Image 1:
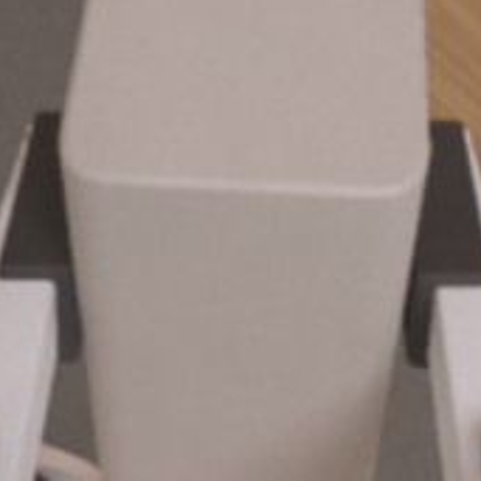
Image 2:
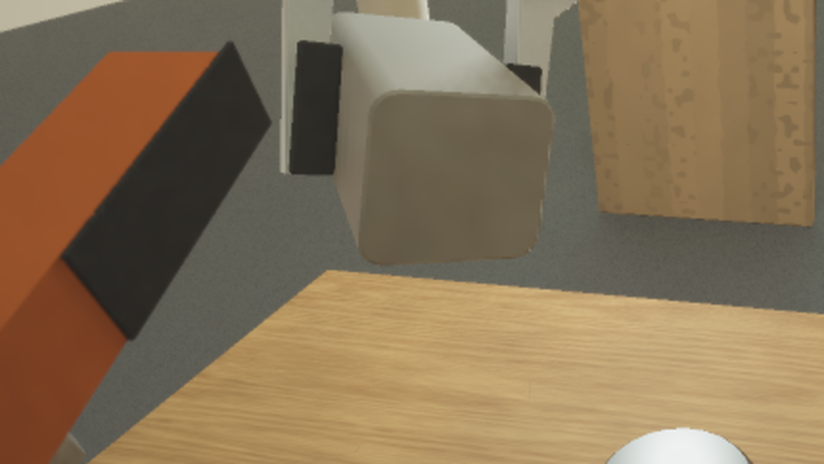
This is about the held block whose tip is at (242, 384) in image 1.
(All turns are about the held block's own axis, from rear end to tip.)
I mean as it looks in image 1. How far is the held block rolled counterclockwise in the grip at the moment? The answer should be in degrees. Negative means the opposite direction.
-2
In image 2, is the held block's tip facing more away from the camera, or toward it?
toward
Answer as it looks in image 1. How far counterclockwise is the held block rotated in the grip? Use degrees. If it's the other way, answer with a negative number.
-2
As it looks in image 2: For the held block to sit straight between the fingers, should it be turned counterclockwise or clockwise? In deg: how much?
2° clockwise
